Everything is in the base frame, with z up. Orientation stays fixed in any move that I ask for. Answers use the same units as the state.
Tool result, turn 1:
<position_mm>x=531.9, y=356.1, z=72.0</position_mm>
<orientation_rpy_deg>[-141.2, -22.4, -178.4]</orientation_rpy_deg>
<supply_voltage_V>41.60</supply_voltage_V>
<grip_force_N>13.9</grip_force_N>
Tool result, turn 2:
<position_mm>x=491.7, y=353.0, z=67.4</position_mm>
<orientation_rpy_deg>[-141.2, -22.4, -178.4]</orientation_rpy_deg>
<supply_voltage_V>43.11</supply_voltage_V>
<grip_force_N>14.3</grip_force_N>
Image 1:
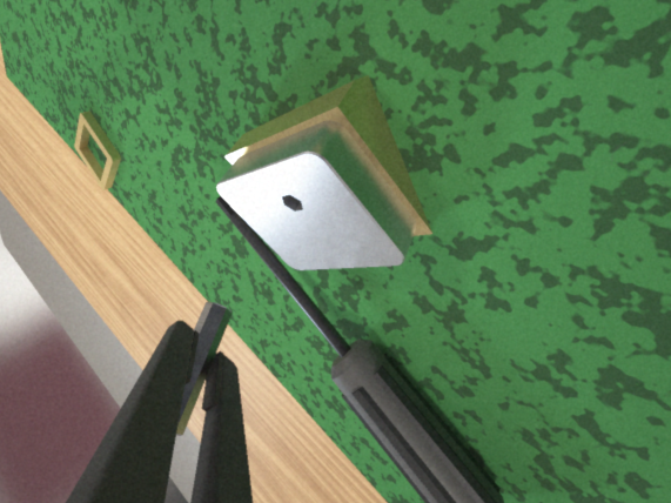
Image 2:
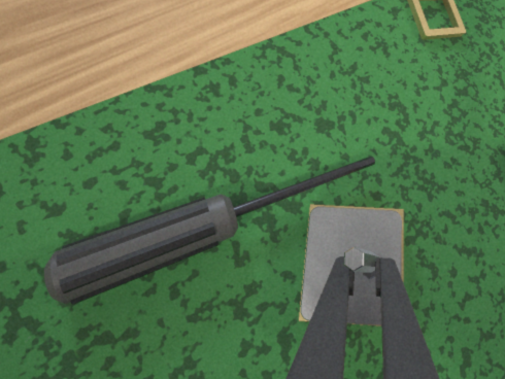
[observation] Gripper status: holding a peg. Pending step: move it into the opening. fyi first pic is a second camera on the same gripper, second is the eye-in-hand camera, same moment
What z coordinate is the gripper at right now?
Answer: 67.4
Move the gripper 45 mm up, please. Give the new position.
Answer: x=491.7, y=353.0, z=112.4
